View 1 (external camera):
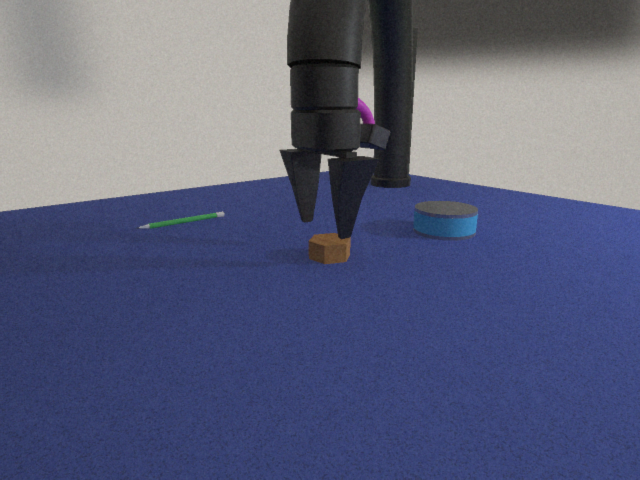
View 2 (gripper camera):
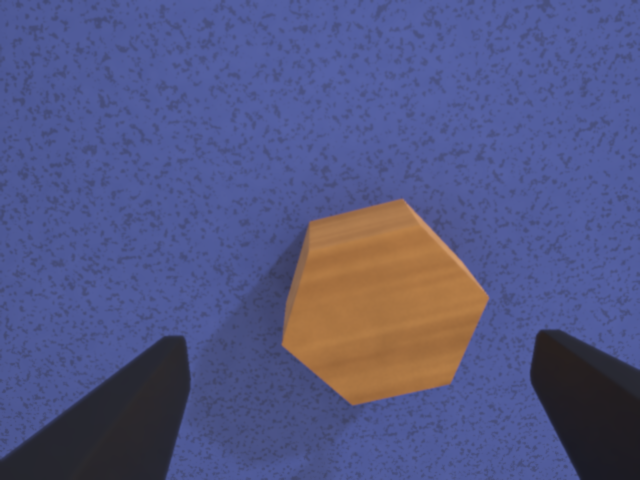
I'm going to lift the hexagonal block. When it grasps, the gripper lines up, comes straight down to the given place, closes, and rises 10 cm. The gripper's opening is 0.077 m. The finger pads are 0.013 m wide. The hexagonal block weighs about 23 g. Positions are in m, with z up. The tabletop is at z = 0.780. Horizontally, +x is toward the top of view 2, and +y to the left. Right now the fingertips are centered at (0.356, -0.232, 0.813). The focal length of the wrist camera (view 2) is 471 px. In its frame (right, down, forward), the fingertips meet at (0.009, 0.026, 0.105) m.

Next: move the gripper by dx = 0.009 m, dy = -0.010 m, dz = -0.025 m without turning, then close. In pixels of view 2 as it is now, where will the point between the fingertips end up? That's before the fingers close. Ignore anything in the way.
(389, 272)

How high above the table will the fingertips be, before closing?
0.008 m

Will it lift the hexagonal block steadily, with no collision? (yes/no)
yes
